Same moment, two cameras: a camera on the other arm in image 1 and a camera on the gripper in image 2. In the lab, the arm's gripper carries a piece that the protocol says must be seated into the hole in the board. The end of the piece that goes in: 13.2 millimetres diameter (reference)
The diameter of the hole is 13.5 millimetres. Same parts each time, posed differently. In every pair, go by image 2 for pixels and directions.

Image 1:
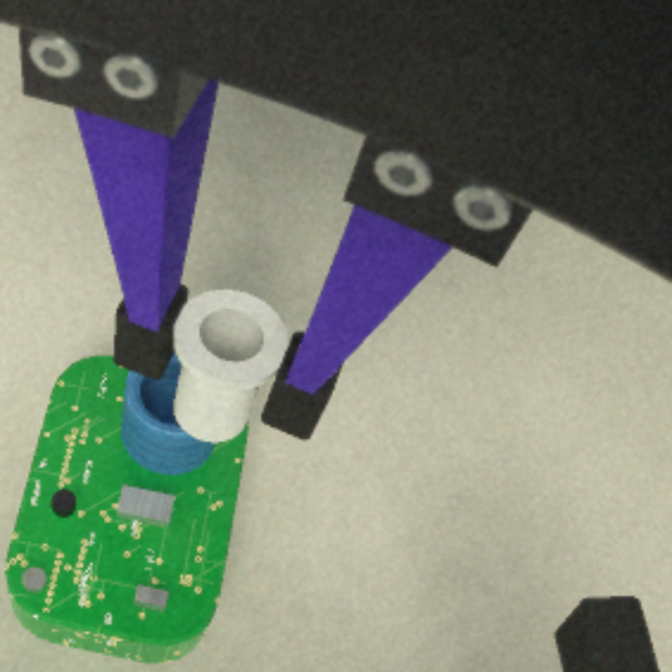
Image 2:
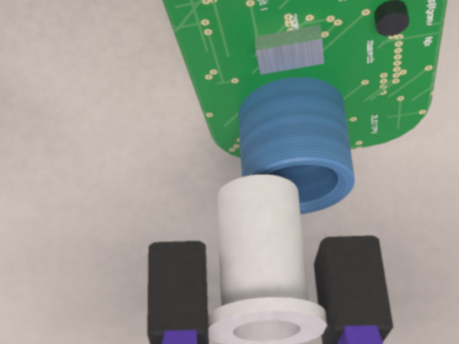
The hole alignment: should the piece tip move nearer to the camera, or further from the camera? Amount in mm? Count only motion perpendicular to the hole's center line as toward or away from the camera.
Further, 3.8 mm
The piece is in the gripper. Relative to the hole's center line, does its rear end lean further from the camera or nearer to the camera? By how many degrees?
0°
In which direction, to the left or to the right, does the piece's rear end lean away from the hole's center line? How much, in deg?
0°
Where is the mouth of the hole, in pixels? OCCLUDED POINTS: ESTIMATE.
(298,189)
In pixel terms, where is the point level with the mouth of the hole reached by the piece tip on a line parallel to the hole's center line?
(256,182)
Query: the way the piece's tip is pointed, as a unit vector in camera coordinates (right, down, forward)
[-0.01, -0.91, 0.41]

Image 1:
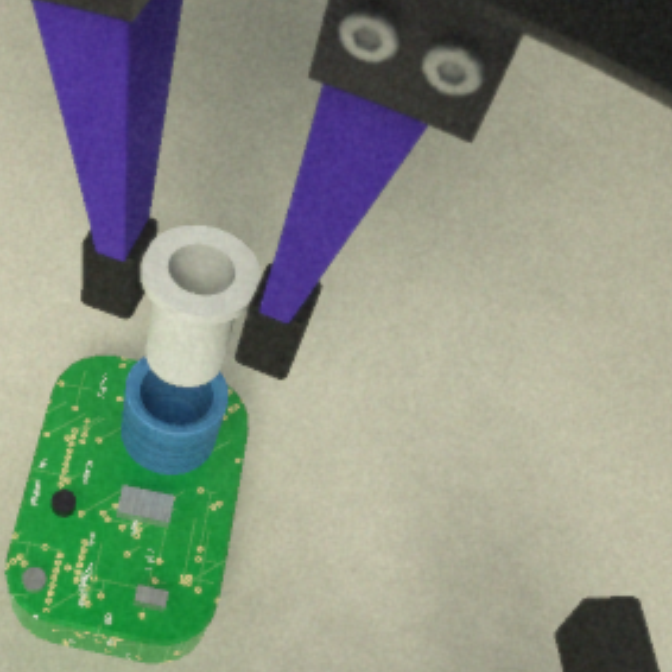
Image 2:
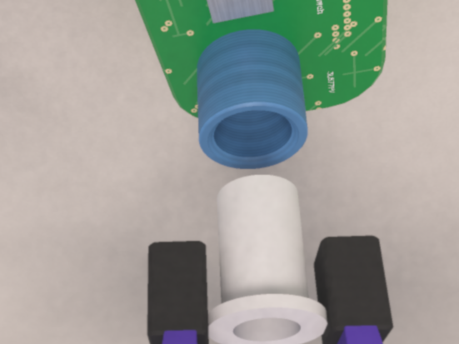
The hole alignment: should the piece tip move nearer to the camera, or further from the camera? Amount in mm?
0.0 mm
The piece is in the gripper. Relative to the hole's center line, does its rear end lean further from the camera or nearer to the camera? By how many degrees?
0°
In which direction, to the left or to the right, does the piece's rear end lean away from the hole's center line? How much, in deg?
0°
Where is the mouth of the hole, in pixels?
(253,139)
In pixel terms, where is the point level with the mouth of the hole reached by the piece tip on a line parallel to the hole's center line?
(253,139)
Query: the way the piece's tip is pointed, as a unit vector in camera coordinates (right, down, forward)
[-0.01, -0.90, 0.44]

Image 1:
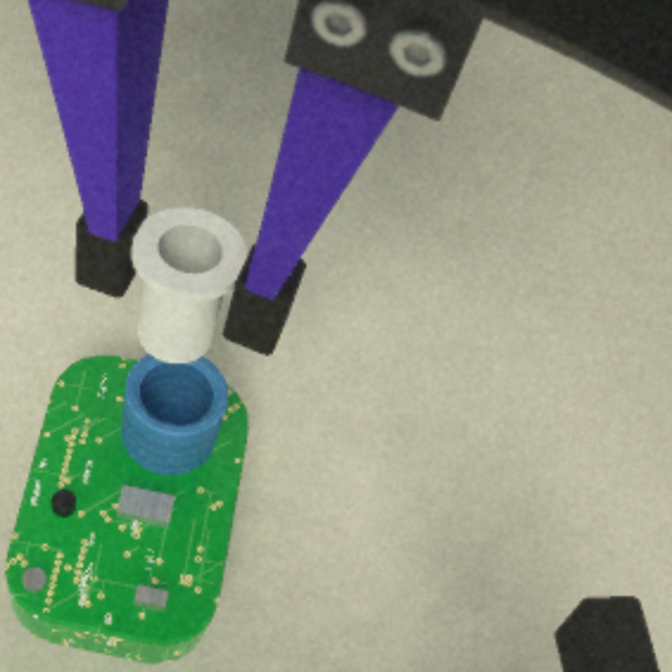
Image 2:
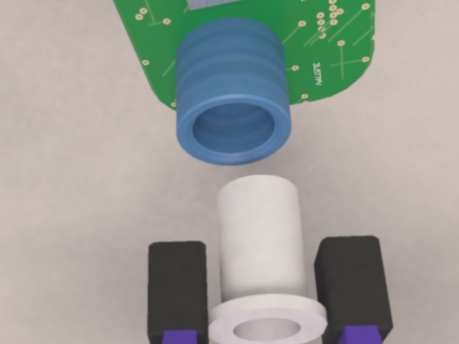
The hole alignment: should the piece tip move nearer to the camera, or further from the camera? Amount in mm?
Nearer, 5.9 mm
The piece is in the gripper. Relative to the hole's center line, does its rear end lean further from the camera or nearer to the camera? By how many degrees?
0°
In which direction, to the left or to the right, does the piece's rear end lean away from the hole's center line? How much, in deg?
0°
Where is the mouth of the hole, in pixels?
(233,134)
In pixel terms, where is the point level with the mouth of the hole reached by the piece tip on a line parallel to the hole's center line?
(254,153)
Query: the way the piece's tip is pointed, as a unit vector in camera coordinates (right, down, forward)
[-0.01, -0.90, 0.44]

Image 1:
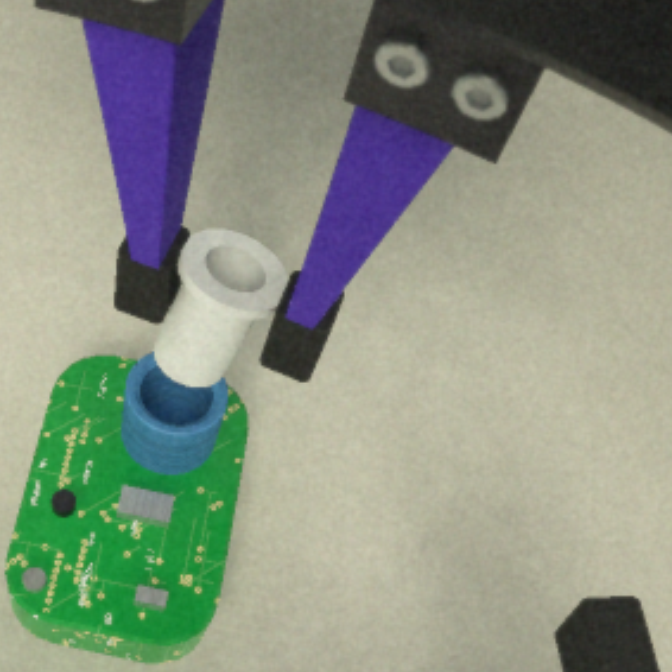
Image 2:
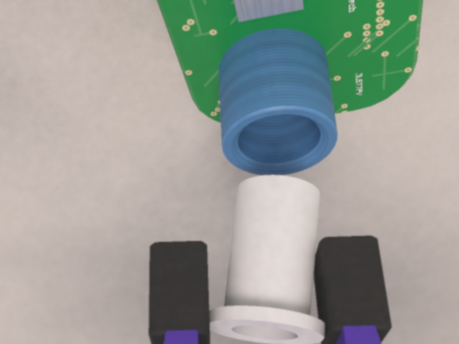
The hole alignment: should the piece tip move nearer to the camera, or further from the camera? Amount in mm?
Nearer, 2.6 mm
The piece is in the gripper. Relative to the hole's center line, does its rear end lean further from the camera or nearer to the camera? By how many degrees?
Further, 8°
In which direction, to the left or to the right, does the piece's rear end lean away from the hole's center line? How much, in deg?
Left, 10°
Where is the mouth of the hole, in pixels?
(279,145)
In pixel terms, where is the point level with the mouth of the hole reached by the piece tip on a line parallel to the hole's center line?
(275,154)
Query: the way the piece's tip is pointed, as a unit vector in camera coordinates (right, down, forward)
[0.13, -0.95, 0.27]

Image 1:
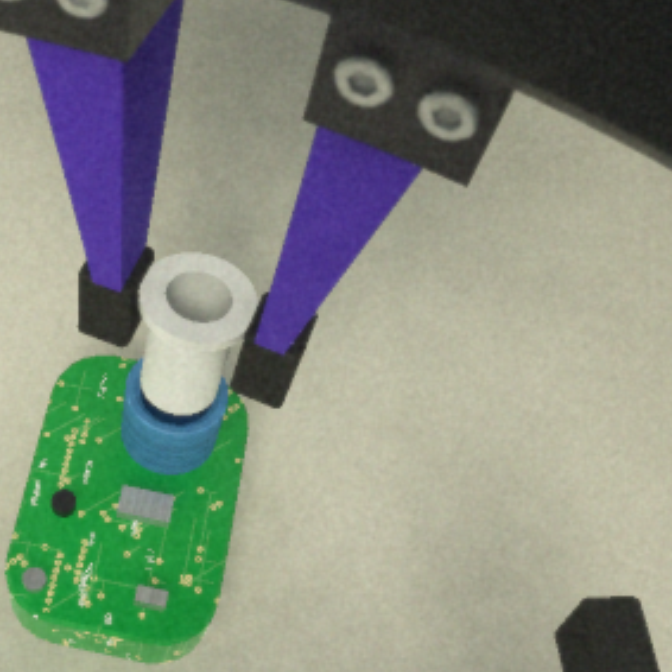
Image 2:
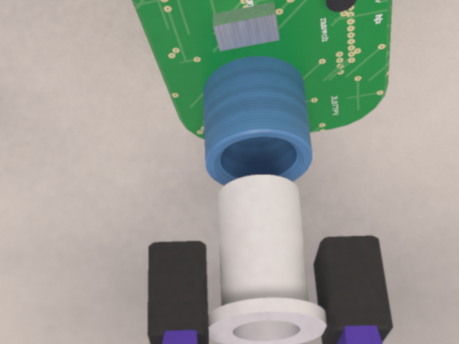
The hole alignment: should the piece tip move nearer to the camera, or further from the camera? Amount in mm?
Further, 4.1 mm
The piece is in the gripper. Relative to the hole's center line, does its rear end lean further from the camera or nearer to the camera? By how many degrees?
Further, 2°
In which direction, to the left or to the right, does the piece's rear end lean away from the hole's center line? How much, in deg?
Left, 1°
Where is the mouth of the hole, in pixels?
(258,164)
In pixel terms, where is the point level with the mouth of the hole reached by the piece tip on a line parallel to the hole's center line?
(254,150)
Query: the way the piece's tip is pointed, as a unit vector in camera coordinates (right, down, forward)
[-0.01, -0.92, 0.40]
